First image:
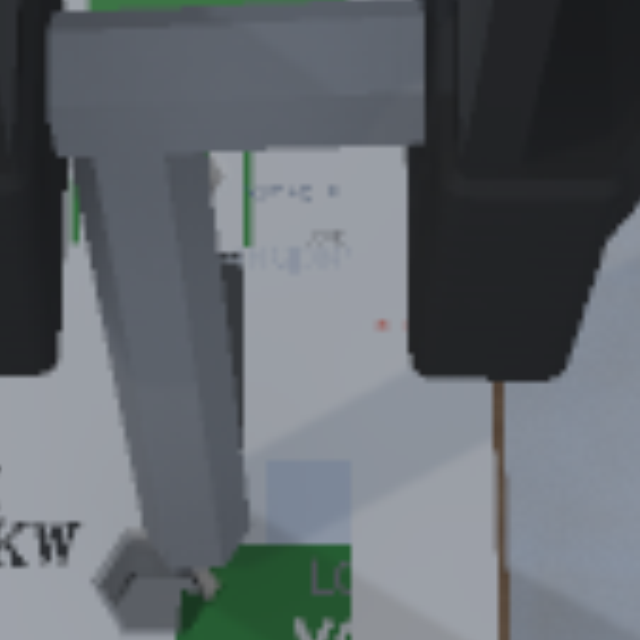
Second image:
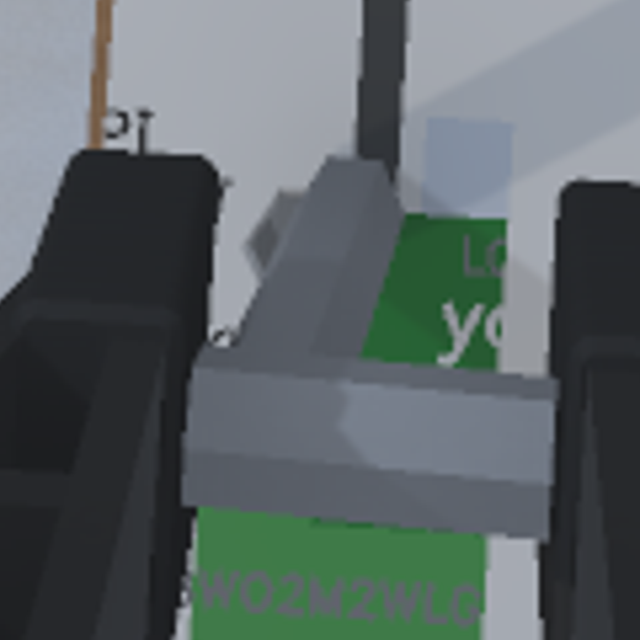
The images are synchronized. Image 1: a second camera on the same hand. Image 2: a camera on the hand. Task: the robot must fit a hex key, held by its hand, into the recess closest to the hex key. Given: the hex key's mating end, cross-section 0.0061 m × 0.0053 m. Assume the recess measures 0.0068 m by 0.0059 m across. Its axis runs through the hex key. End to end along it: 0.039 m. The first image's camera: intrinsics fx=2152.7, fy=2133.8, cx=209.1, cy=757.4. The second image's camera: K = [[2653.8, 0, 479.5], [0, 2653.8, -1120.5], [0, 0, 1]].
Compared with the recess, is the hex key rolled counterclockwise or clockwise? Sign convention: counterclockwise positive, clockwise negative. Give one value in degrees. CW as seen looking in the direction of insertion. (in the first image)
0

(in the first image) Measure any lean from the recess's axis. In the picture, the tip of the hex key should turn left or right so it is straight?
left

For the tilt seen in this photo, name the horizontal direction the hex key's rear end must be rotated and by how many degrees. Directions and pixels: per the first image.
Right, 4°

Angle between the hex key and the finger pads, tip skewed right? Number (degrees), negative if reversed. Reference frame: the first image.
+4

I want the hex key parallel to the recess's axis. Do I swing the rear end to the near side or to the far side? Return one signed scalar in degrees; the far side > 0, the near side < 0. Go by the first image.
-9

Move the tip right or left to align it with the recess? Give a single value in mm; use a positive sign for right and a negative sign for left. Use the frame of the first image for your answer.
-2

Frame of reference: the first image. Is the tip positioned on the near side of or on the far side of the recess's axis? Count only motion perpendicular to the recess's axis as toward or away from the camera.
Far side

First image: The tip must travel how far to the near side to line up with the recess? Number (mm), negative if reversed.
+3

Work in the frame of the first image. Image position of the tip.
(197, 532)

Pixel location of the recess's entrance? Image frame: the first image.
(158, 581)

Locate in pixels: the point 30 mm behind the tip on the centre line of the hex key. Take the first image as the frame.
(140, 171)

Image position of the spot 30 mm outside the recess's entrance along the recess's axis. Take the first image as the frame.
(138, 321)

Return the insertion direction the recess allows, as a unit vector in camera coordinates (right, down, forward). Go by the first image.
[0.01, 0.30, 0.95]

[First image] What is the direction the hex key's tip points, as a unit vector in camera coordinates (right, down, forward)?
[0.08, 0.44, 0.89]

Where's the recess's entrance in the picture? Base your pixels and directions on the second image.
(310, 252)

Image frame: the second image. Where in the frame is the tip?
(351, 207)

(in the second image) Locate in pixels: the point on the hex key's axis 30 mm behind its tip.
(280, 387)

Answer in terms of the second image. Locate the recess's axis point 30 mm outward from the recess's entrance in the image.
(270, 557)

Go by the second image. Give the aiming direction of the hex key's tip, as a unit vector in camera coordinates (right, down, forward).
[0.06, 0.22, 0.97]

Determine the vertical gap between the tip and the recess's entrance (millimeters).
1 mm

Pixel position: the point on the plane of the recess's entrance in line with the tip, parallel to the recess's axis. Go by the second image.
(352, 202)

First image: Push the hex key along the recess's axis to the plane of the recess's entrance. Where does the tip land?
(198, 536)

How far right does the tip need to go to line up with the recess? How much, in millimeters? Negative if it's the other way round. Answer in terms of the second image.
-2
